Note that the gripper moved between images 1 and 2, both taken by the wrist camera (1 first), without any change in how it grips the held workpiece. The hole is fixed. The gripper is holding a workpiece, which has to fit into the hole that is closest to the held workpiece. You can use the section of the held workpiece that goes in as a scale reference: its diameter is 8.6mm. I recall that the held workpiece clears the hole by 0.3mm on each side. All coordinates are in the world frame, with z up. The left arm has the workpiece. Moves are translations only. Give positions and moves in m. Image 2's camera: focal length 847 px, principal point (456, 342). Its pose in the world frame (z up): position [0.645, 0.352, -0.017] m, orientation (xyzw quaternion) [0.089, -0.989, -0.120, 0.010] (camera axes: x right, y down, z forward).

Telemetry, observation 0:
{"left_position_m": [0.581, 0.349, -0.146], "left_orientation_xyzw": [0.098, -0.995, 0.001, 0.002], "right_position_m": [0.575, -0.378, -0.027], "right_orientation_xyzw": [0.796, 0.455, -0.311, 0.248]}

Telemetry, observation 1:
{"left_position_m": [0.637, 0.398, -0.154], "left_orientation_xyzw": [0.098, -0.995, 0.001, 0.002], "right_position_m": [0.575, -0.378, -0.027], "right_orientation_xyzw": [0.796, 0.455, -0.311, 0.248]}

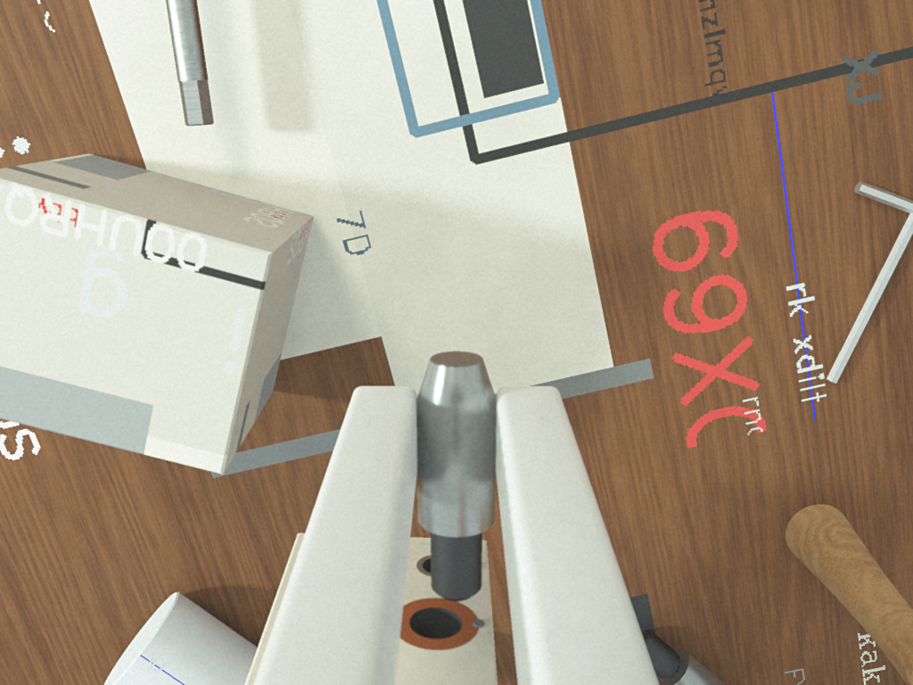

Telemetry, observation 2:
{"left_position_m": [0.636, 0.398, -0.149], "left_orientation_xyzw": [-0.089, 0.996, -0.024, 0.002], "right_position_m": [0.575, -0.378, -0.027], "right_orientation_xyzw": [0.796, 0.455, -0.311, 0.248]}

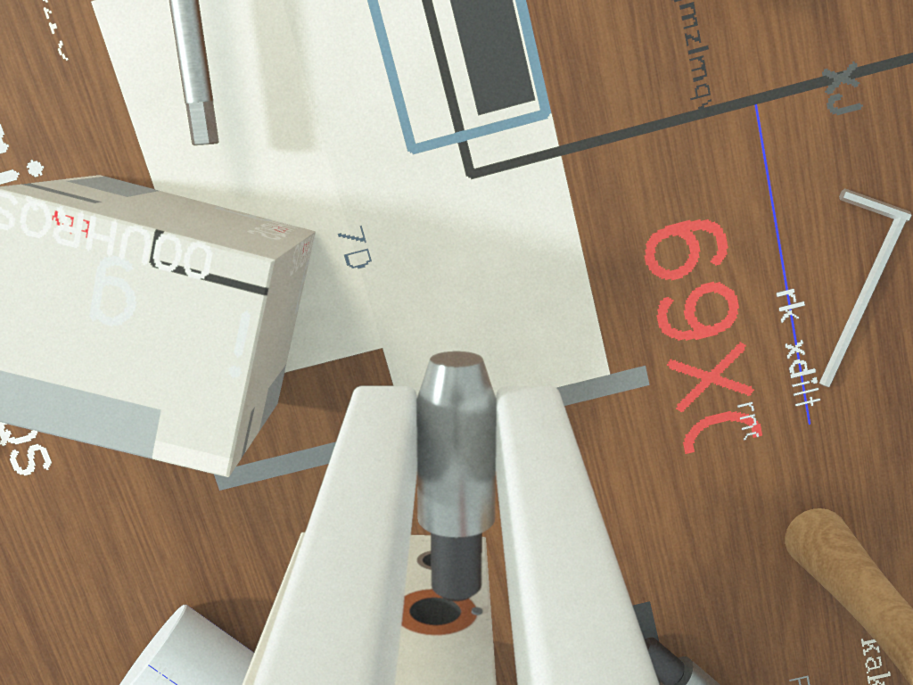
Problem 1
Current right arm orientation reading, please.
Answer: [0.796, 0.455, -0.311, 0.248]
